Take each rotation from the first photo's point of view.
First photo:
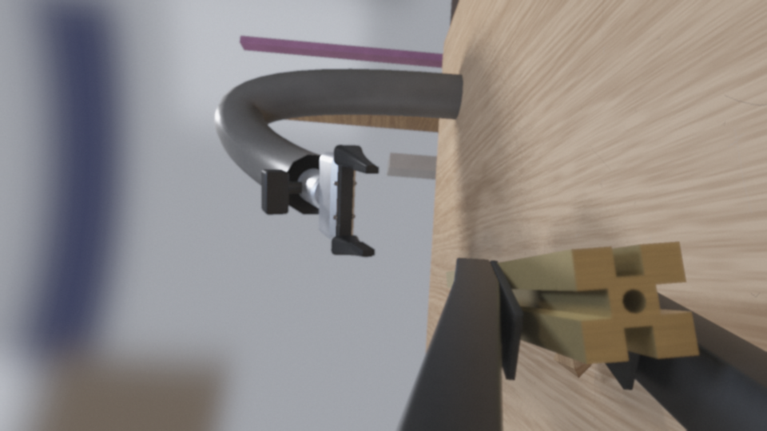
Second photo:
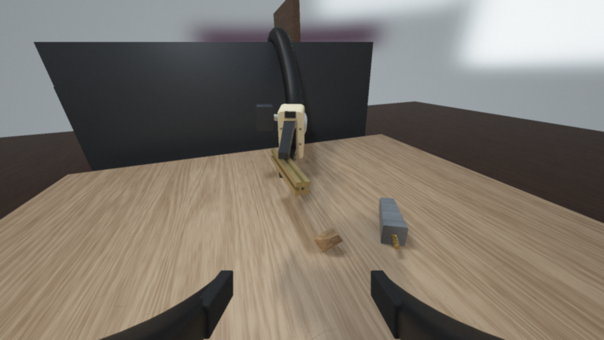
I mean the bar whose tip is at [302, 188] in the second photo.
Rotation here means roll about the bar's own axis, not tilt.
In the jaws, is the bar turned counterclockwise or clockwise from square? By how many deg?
8 deg counterclockwise
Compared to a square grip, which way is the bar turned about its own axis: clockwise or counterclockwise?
Counterclockwise
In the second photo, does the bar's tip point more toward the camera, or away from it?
Toward
